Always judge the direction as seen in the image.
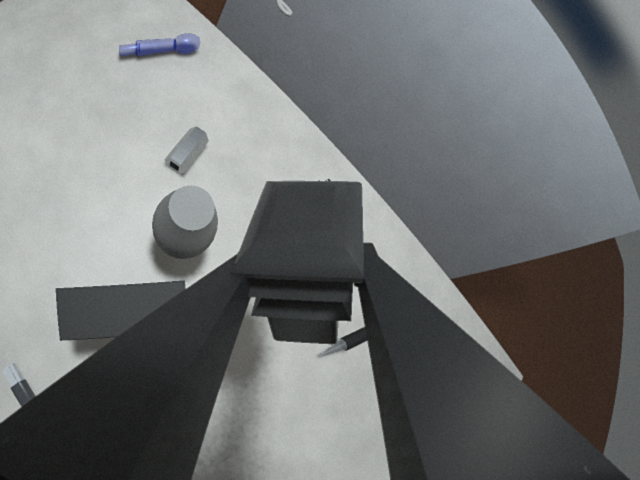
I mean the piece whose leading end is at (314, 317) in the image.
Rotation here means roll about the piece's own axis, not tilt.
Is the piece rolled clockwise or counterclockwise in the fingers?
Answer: clockwise
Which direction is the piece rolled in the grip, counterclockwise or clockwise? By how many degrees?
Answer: clockwise, 4°
